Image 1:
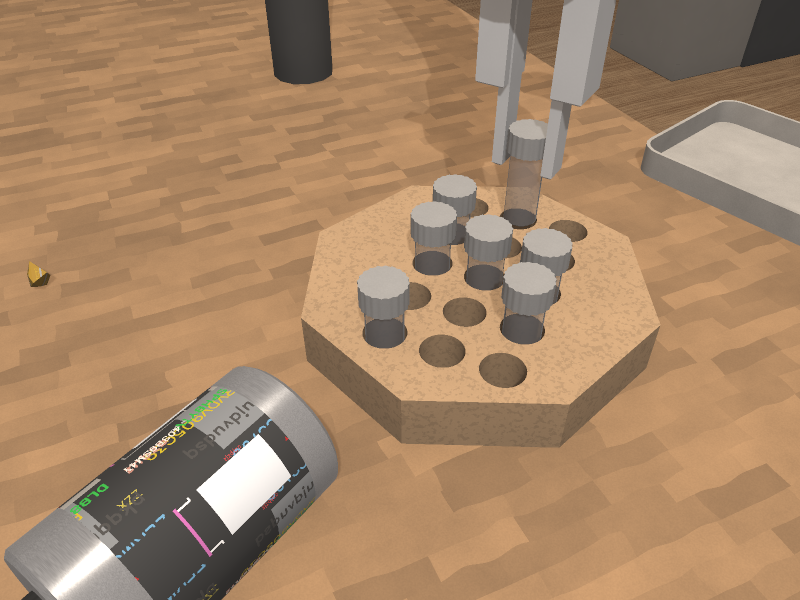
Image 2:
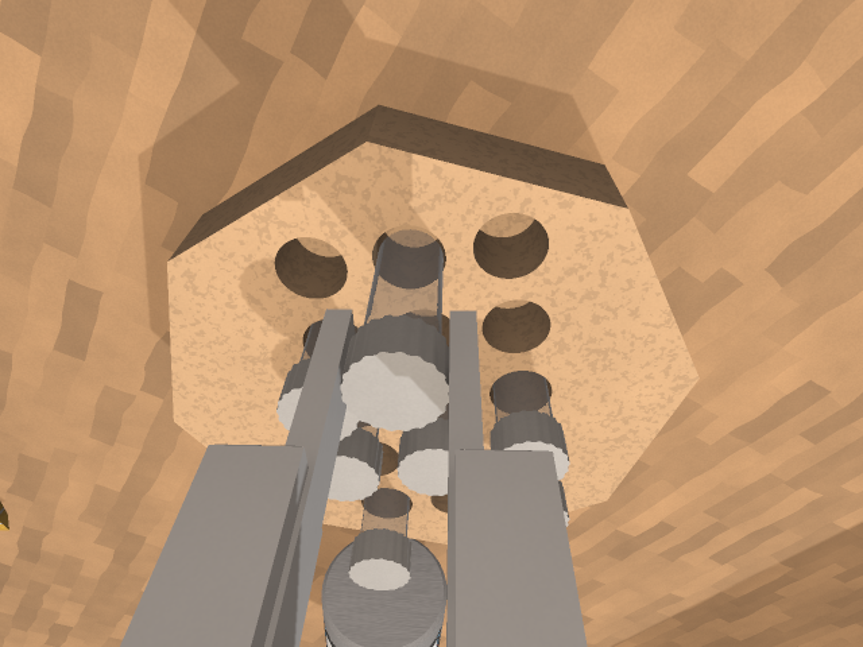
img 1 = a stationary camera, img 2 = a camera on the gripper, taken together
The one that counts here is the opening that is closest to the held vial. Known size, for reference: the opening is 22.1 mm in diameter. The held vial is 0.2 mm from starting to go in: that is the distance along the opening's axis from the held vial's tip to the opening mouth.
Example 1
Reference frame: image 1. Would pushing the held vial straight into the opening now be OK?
Yes. It's lined up and straight, so slide it straight in.
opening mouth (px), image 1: (518, 218)
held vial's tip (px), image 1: (519, 218)
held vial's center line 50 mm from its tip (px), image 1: (529, 141)
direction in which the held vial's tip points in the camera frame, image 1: [0.01, 0.76, 0.65]
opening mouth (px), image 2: (409, 258)
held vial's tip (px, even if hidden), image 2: (411, 256)
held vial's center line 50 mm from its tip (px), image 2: (397, 370)
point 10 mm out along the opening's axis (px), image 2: (407, 276)
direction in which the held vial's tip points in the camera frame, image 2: [0.03, -0.61, 0.79]
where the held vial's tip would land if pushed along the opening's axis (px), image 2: (411, 256)
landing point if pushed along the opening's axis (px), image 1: (519, 218)

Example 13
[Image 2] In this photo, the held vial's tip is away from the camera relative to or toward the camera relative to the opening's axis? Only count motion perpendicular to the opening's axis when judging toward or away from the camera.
toward
